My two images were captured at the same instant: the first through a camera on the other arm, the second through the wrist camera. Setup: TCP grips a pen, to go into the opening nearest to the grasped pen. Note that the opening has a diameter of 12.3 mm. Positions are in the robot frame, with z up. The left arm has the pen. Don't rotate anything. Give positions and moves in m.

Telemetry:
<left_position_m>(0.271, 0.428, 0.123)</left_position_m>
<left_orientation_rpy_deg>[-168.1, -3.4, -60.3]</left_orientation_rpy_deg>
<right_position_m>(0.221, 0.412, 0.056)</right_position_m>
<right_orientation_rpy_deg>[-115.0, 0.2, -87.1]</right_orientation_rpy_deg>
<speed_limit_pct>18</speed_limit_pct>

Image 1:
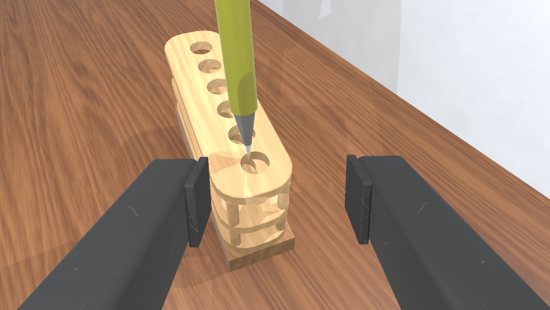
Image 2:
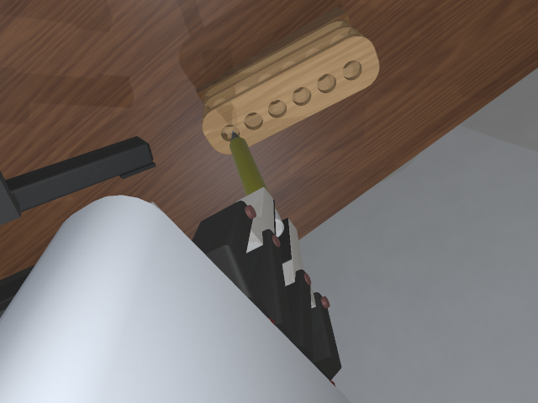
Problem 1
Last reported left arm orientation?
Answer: [-168.1, -3.4, -60.3]
